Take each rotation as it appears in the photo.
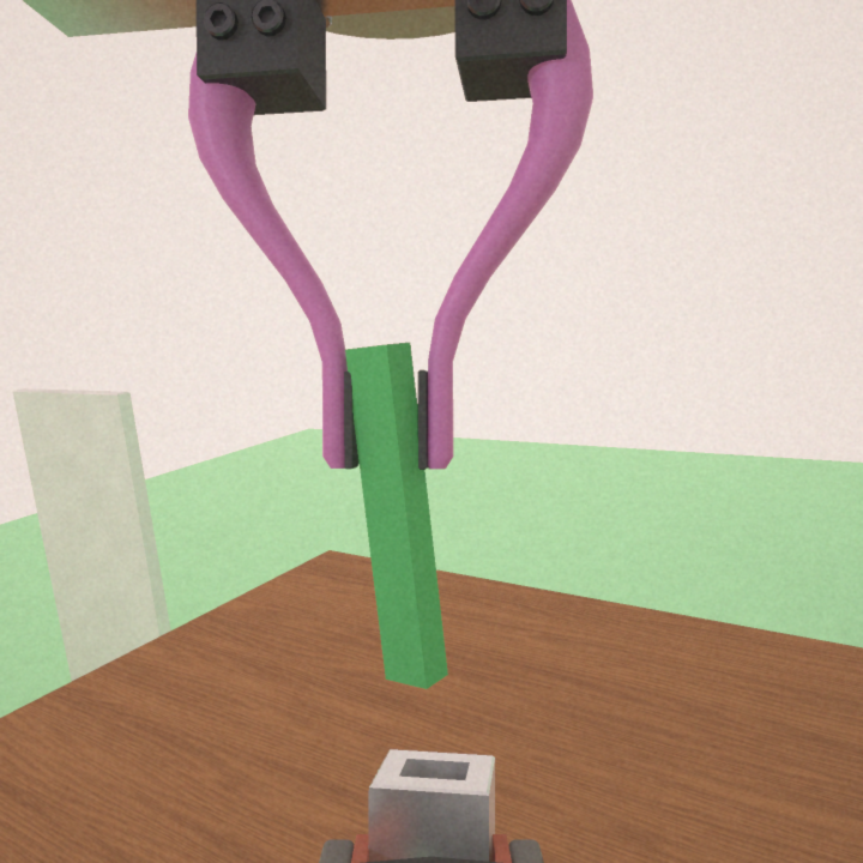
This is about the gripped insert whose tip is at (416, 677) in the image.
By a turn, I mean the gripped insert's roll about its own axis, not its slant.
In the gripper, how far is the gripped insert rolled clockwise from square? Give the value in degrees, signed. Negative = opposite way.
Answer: 30
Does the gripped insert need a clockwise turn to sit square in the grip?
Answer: no
